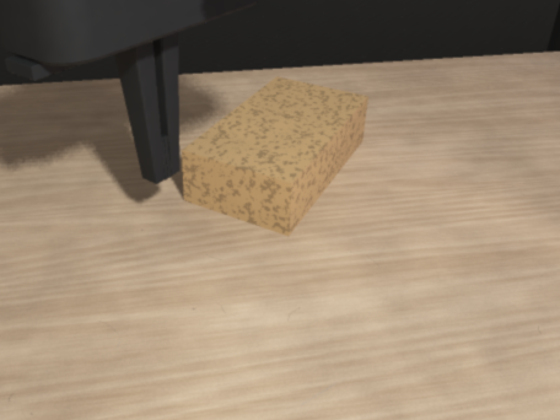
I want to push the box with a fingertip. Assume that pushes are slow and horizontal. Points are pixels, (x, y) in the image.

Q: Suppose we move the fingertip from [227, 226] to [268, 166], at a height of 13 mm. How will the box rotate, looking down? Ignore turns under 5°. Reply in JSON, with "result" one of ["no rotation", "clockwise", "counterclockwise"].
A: {"result": "no rotation"}
